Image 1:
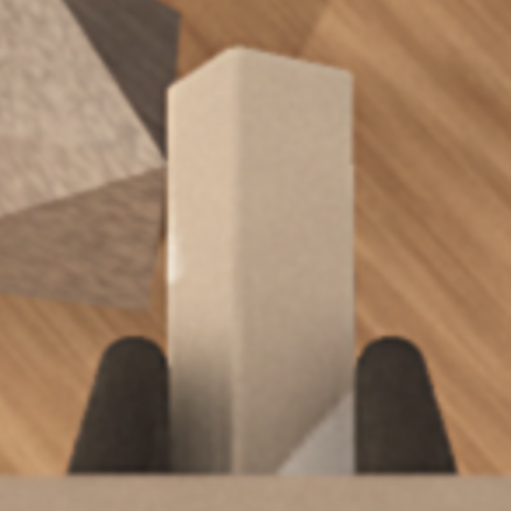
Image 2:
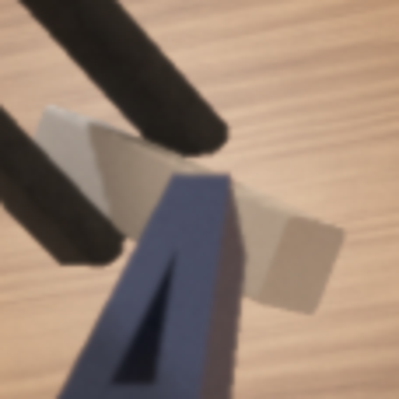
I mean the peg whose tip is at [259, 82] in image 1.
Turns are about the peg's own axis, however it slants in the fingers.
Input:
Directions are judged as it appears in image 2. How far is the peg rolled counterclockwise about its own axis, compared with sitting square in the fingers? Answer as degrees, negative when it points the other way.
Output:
31
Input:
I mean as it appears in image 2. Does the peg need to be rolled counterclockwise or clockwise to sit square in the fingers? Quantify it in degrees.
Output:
31° clockwise
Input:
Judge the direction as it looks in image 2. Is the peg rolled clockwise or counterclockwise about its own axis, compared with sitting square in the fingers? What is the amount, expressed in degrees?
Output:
31° counterclockwise
